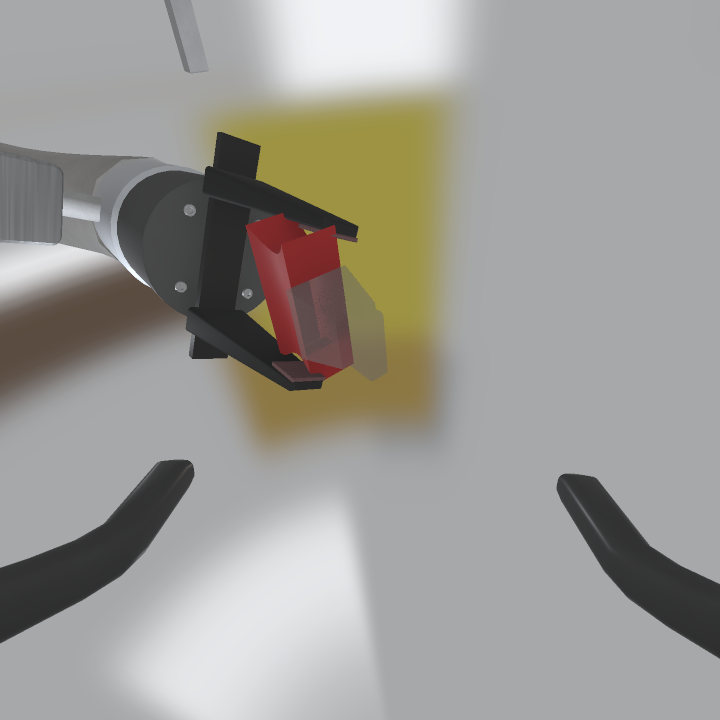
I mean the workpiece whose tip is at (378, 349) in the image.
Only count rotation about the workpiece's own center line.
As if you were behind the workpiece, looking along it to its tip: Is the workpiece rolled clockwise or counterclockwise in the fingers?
clockwise
